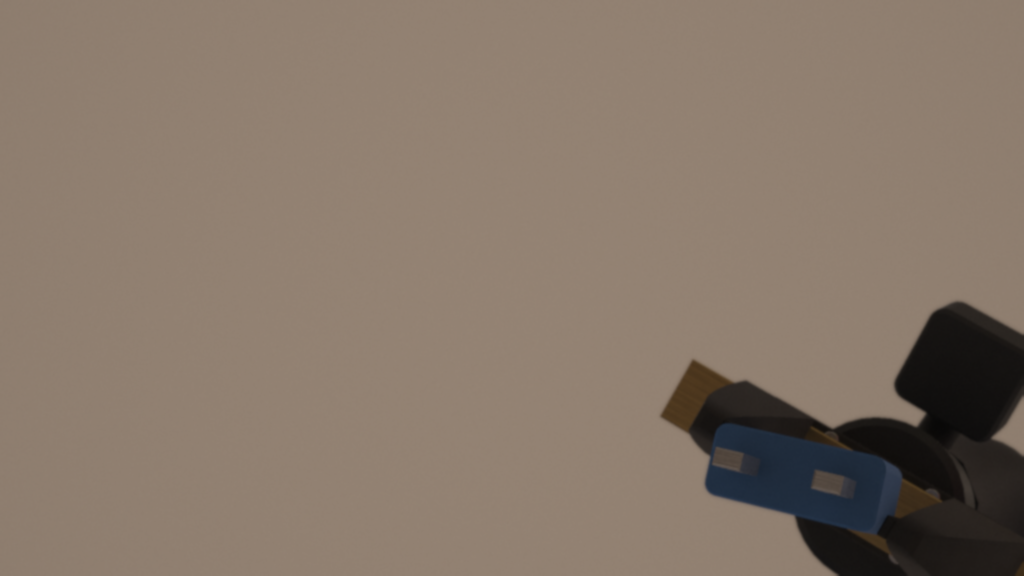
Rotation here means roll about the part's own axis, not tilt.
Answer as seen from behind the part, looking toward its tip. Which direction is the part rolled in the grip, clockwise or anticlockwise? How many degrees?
clockwise, 18°
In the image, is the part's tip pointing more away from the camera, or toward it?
toward
